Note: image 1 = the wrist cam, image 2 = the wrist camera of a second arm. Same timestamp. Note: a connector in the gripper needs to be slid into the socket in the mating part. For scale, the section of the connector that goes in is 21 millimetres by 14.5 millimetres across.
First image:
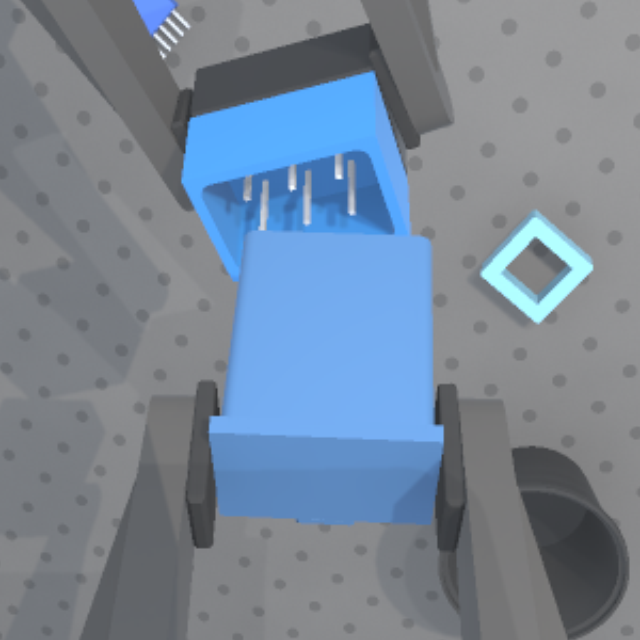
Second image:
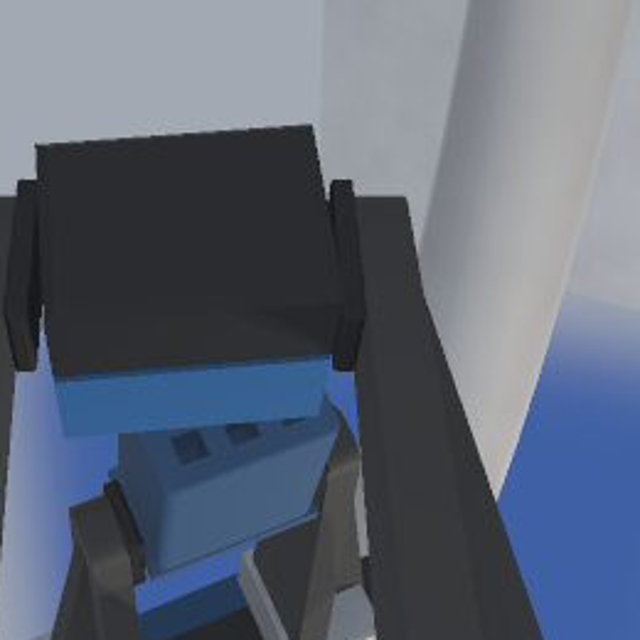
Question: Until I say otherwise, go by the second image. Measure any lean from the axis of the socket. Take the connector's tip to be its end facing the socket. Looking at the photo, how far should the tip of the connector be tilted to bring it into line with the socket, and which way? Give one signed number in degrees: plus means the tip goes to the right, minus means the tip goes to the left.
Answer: -2°
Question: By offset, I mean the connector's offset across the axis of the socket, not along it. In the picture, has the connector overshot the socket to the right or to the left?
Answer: It has overshot to the right.
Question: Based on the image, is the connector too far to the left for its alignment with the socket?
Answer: No
